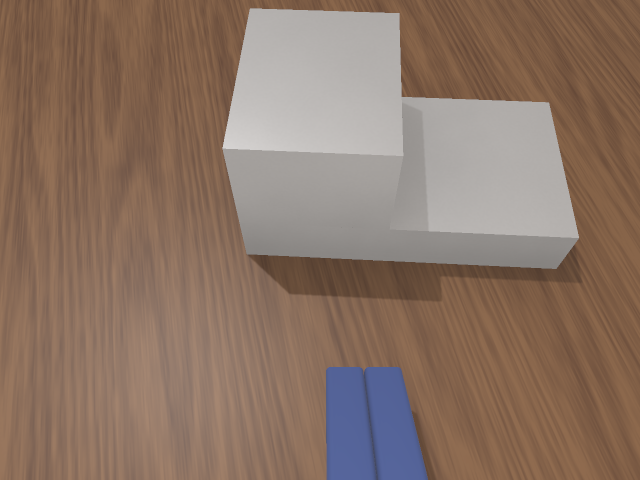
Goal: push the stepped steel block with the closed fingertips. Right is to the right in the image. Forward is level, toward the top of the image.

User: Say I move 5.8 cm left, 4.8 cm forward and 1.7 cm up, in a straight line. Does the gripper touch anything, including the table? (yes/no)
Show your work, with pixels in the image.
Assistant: Path of the gripper's tip: (363, 383) to (141, 185)
Height above the table: 1.4 cm to 3.0 cm
Nothing is in the way.
Answer: no
